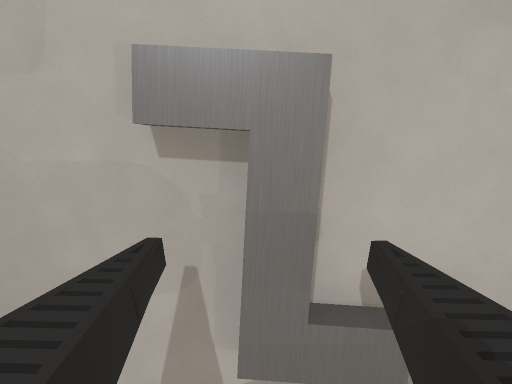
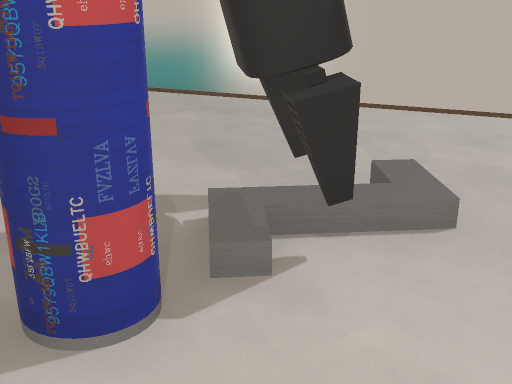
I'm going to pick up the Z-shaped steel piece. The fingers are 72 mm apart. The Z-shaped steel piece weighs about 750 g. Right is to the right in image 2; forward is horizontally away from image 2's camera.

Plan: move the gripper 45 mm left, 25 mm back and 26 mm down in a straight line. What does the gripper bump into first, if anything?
The Z-shaped steel piece
